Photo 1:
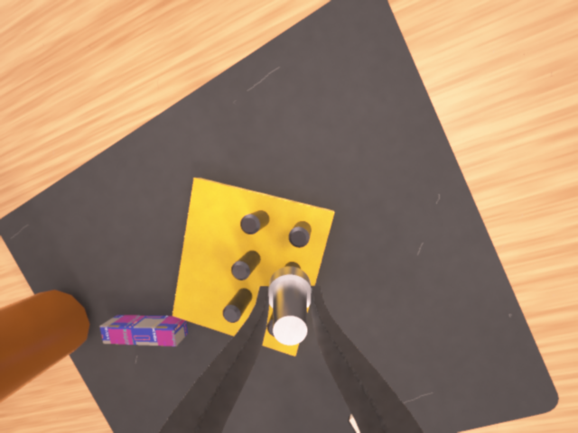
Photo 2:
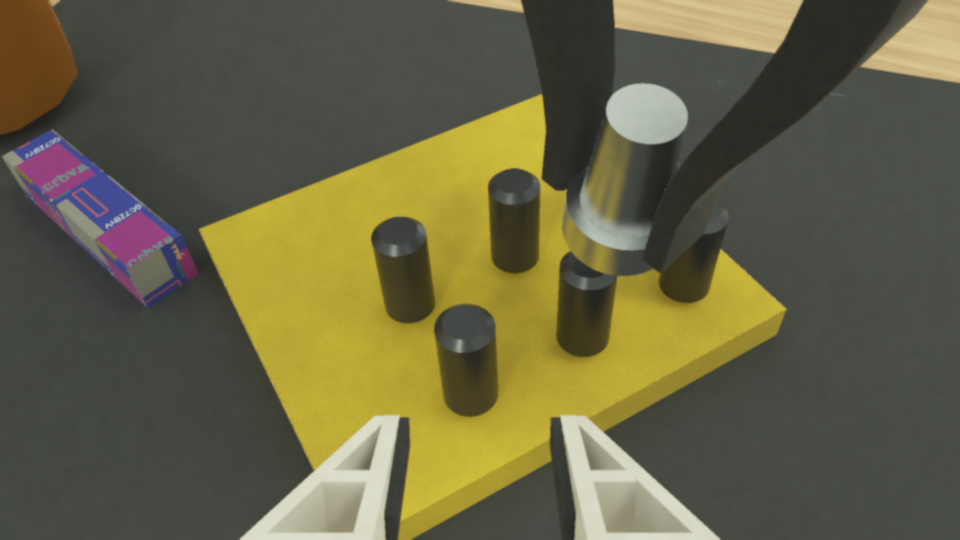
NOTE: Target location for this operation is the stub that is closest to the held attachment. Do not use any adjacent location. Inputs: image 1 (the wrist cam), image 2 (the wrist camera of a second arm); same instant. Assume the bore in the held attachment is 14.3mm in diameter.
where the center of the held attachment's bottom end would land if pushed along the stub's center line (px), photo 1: (291, 278)

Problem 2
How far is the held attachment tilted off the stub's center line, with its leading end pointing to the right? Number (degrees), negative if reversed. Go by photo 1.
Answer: -9.7

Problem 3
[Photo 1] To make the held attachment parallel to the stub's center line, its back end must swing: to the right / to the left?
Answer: left
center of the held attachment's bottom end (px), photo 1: (289, 285)

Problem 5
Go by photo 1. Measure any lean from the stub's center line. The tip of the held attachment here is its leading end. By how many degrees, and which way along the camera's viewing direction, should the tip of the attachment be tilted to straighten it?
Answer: 2.5° away from the camera

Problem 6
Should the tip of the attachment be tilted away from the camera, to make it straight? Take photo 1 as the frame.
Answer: Yes

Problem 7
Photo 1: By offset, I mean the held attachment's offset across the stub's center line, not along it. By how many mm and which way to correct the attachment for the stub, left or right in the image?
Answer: 1.7 mm left
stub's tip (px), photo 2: (589, 262)

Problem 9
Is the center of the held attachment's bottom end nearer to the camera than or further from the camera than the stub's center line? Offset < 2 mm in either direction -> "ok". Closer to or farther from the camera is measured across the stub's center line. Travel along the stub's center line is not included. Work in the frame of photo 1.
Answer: nearer

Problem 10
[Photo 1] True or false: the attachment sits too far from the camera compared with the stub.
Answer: False
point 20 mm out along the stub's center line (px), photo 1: (281, 301)
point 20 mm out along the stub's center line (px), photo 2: (594, 200)
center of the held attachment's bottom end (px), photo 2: (618, 228)
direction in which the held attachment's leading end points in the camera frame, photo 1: [0.00, -0.22, 0.97]
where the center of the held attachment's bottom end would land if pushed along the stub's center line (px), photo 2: (615, 257)
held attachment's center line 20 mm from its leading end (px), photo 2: (632, 173)
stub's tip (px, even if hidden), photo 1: (286, 285)
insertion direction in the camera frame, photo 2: [0.04, 0.66, 0.75]
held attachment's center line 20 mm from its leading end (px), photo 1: (289, 305)
